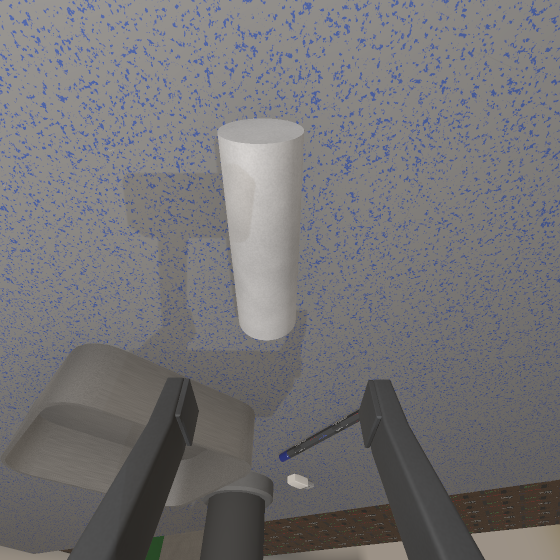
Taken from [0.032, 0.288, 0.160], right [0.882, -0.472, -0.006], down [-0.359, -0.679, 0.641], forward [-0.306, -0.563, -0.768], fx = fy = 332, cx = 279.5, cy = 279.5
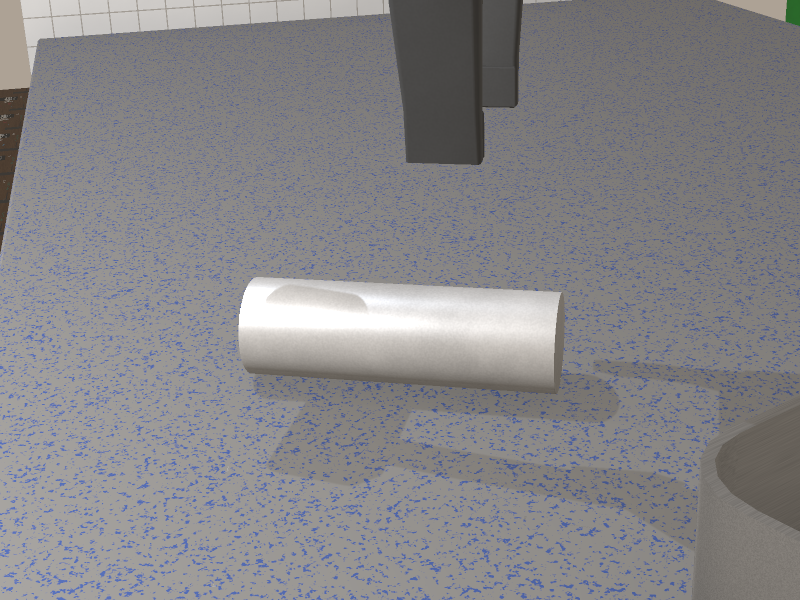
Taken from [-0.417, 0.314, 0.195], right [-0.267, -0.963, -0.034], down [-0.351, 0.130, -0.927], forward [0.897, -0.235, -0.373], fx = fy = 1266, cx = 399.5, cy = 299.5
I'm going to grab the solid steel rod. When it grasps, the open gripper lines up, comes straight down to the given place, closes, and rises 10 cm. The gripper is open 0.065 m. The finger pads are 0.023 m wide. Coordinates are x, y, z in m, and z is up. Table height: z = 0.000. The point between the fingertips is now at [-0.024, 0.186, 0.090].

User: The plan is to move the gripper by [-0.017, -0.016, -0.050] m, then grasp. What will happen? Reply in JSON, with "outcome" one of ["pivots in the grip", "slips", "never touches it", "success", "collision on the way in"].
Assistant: {"outcome": "never touches it"}

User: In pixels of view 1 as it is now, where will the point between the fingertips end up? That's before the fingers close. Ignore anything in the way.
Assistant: [266, 335]

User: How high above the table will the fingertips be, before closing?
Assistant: 0.040 m

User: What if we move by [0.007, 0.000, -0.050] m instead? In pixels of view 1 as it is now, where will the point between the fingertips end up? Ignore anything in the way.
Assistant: [292, 300]

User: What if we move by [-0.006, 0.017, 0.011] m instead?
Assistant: [240, 405]
